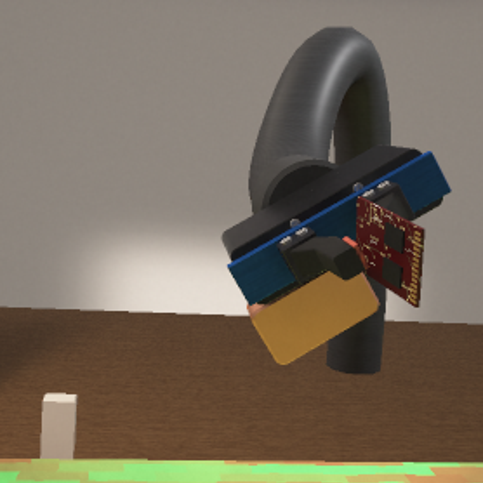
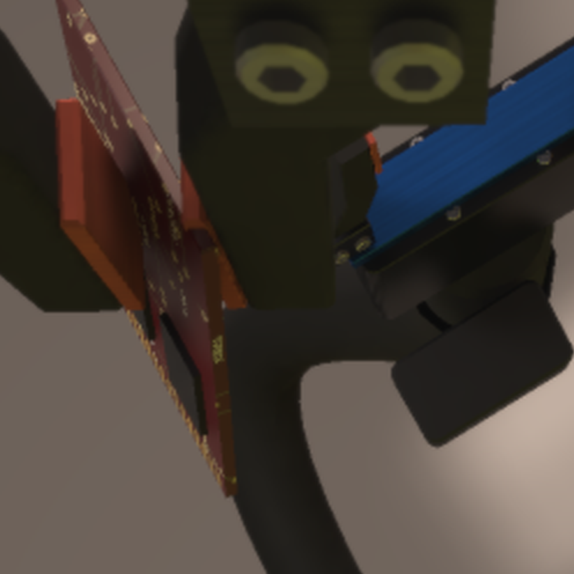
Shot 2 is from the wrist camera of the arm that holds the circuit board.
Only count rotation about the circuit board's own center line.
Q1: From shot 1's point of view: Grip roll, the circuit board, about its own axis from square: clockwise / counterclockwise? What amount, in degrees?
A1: 28° clockwise
